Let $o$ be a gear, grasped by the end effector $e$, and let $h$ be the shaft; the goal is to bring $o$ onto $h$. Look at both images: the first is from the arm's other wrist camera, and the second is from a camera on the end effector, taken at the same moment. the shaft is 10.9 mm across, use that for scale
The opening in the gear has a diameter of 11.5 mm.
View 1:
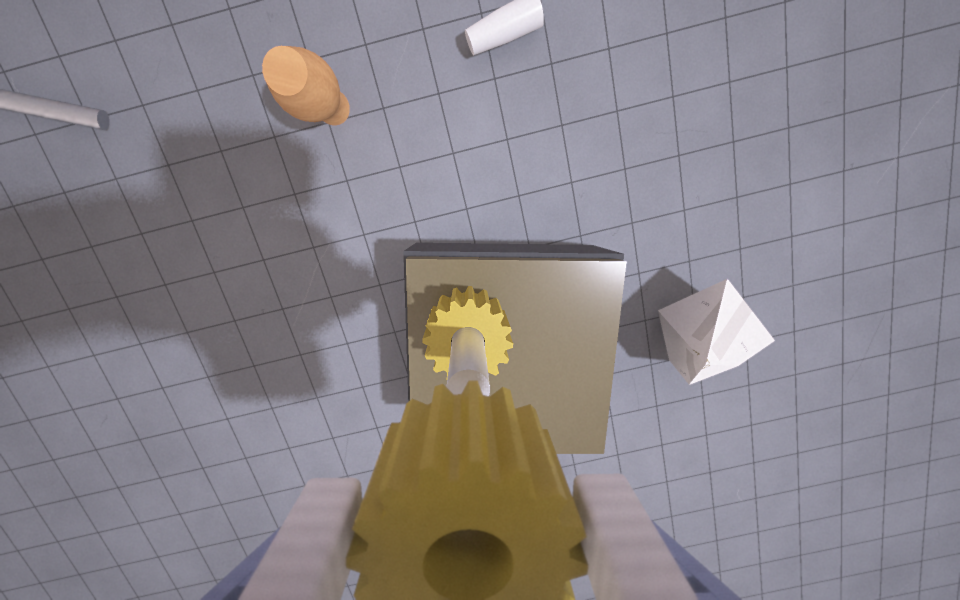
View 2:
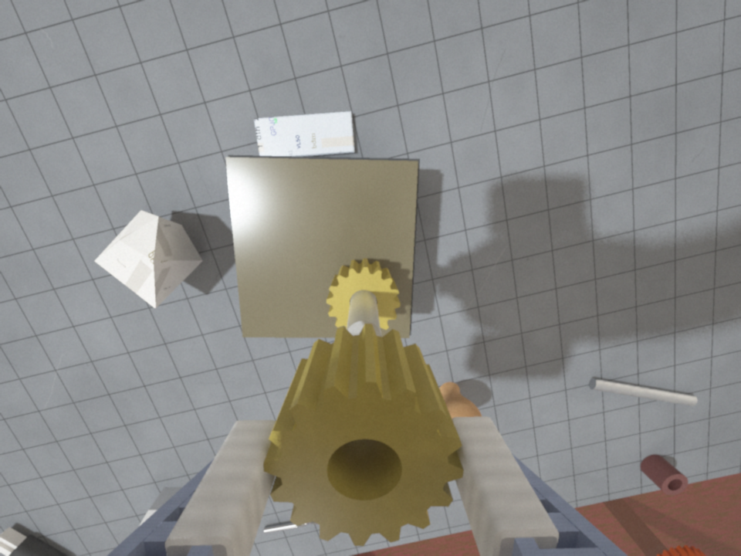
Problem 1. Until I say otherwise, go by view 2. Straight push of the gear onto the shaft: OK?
Yes. It's lined up and straight, so guide it straight on.
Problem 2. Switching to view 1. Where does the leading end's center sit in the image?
(467, 457)
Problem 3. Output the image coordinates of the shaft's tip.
(468, 389)
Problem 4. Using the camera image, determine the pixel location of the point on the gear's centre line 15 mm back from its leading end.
(468, 527)
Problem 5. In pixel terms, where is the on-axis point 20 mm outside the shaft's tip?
(468, 438)
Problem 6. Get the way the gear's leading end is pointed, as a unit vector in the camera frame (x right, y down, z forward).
[-0.02, -0.24, 0.97]
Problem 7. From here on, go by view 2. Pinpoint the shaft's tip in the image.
(363, 337)
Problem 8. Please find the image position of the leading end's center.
(364, 388)
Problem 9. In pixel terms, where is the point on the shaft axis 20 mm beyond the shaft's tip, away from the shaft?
(363, 373)
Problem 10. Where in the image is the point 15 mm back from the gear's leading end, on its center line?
(364, 440)
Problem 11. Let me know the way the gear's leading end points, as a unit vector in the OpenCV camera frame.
[-0.02, -0.24, 0.97]
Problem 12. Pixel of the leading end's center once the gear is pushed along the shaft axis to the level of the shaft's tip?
(363, 337)
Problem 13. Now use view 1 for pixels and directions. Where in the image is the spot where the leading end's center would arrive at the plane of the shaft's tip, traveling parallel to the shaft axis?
(467, 389)
